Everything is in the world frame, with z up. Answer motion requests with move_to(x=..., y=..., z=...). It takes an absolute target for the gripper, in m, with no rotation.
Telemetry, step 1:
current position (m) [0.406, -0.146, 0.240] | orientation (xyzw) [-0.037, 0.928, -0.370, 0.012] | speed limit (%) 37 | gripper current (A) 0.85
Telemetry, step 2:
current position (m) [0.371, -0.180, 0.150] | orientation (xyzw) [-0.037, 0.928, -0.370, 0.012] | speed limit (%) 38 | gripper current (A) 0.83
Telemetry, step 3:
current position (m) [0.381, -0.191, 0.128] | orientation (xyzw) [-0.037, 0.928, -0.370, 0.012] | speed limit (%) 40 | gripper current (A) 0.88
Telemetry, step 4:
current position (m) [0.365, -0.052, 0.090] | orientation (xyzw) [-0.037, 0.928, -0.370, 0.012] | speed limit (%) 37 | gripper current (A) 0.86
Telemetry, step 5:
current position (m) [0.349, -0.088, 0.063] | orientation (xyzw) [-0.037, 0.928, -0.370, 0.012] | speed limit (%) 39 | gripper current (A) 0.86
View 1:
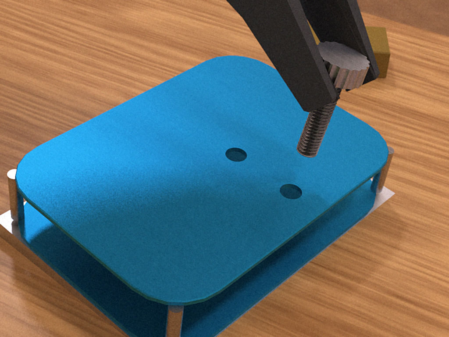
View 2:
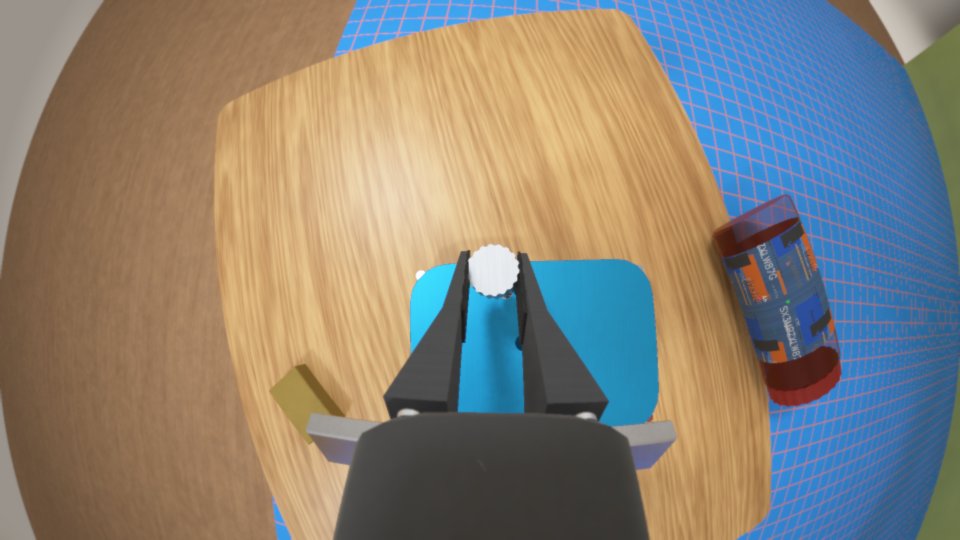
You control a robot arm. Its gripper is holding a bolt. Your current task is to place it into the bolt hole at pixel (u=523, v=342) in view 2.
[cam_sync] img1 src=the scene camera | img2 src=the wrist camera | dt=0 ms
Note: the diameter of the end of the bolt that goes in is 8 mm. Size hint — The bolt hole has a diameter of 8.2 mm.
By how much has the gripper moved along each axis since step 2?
[-0.022, 0.092, -0.087]
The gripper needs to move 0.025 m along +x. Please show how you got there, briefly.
Now at [0.349, -0.088, 0.063]
Move by [0.025, 0.000, 0.000]
x: 0.349 + 0.025 = 0.374
y: -0.088 + 0.000 = -0.088
z: 0.063 + 0.000 = 0.063
Answer: move_to(x=0.374, y=-0.088, z=0.063)
